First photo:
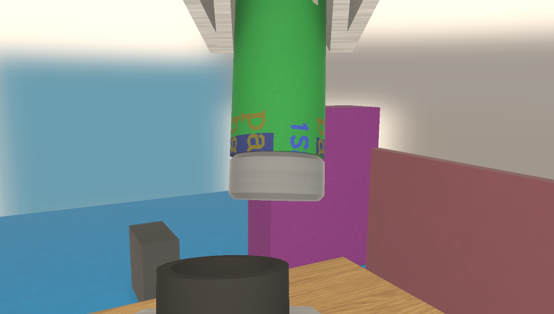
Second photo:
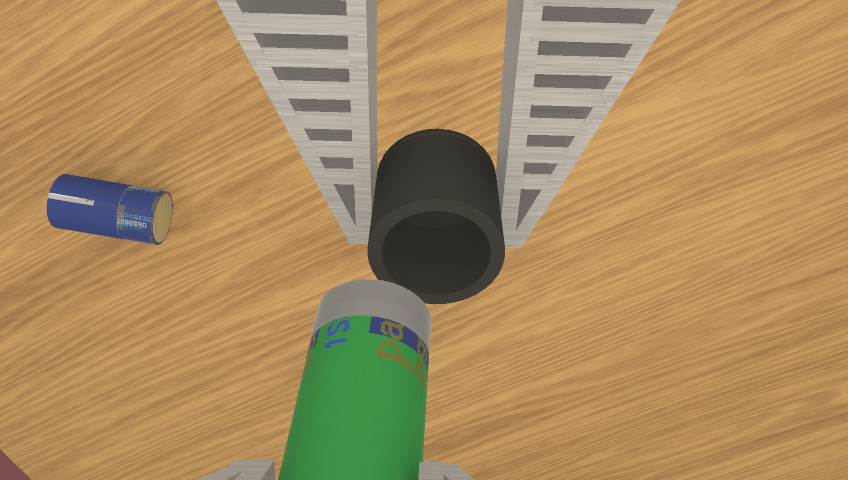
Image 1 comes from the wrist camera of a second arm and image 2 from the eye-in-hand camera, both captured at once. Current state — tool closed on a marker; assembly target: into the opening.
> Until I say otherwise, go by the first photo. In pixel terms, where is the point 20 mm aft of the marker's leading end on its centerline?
(278, 100)
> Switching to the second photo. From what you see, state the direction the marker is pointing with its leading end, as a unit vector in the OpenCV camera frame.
[0.05, -0.67, 0.74]
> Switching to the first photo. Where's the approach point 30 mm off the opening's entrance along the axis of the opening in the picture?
(222, 107)
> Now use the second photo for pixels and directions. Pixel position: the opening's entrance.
(436, 254)
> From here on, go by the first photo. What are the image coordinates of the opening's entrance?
(223, 265)
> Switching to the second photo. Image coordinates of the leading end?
(374, 314)
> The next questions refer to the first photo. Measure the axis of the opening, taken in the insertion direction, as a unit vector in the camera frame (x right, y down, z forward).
[0.01, 1.00, -0.06]
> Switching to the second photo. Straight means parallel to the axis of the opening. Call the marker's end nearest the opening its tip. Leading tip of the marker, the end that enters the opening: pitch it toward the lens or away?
Away
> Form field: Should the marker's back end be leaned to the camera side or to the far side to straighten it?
The back end should be leaned 3° to the camera side.
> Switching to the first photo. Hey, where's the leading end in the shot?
(276, 199)
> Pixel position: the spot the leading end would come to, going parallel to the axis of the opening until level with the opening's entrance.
(277, 261)
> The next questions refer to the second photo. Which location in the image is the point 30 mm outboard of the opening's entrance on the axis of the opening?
(435, 390)
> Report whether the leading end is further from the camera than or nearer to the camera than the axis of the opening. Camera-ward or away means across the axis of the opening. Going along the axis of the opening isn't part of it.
further
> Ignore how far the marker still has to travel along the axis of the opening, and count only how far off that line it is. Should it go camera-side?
Yes.
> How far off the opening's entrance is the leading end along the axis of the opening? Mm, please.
12.0 mm
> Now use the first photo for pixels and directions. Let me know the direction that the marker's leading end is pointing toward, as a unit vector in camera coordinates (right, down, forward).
[-0.02, 0.99, -0.12]
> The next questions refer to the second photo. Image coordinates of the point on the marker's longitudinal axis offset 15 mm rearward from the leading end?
(364, 390)
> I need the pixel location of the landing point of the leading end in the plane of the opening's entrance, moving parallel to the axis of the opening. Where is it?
(379, 267)
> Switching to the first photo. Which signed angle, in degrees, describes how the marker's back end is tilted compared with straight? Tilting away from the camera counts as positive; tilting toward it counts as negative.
+3°
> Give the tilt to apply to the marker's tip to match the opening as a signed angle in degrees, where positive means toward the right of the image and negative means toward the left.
+2°
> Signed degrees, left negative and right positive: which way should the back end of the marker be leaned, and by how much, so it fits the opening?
-2°
